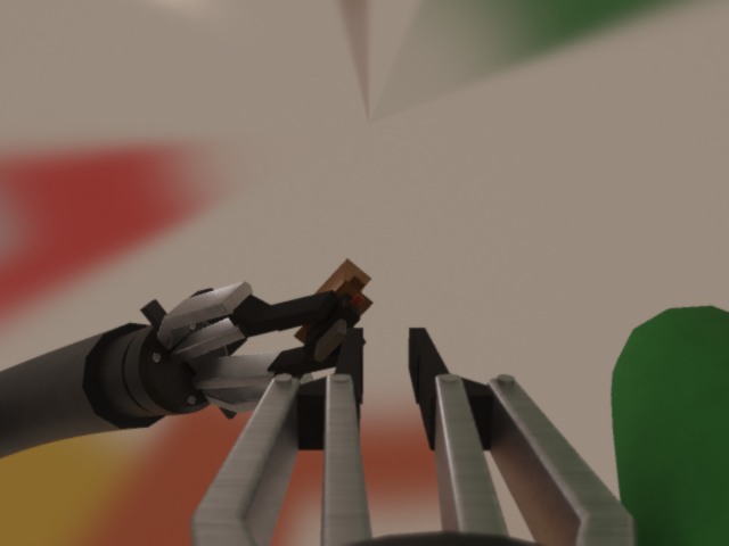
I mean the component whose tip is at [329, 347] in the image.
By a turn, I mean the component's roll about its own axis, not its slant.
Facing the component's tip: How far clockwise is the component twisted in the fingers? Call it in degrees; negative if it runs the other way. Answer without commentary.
-19
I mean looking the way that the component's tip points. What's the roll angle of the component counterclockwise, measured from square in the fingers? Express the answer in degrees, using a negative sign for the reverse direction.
-19
